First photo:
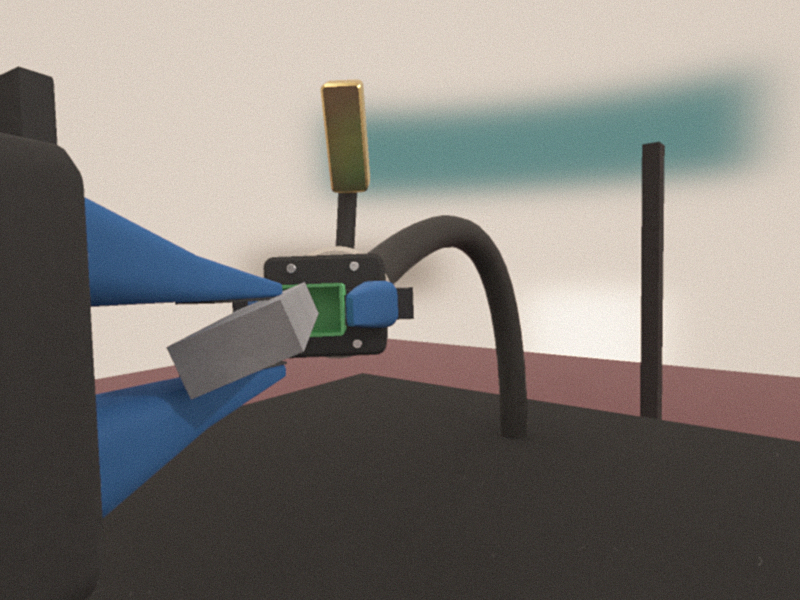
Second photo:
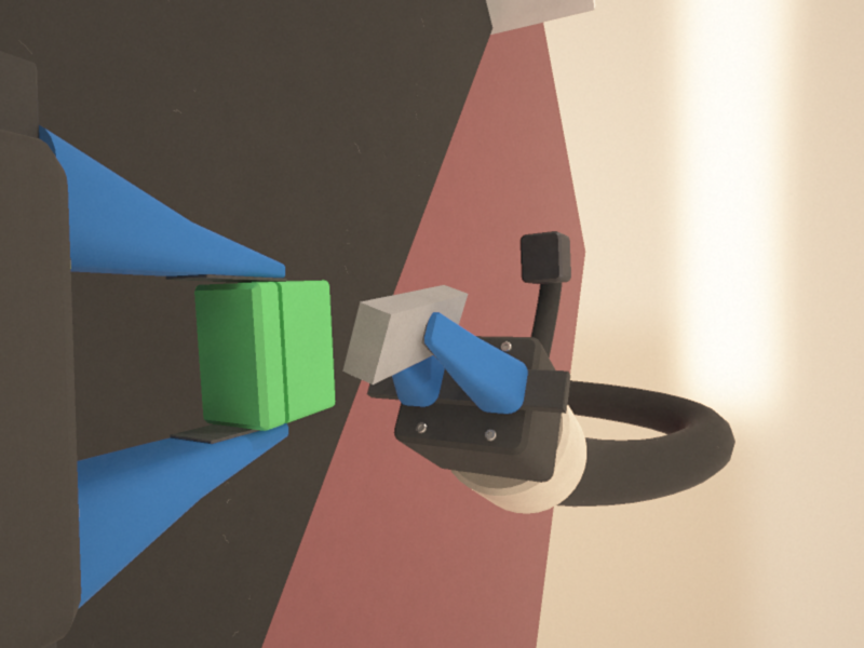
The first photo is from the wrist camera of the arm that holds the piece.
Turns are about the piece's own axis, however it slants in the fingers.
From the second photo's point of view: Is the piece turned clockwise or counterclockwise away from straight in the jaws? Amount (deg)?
Clockwise, 20.7°
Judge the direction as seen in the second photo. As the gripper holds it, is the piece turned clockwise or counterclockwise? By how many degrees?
Clockwise, 20.7°
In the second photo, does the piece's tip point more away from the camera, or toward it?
Toward
